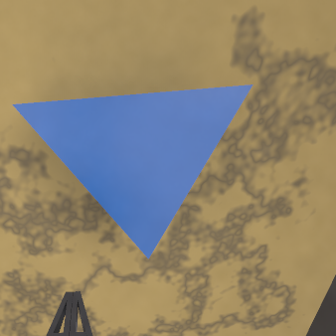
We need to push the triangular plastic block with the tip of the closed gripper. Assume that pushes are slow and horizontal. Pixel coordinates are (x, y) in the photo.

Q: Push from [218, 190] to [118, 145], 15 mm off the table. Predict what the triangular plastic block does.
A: It slides along with almost no turn.
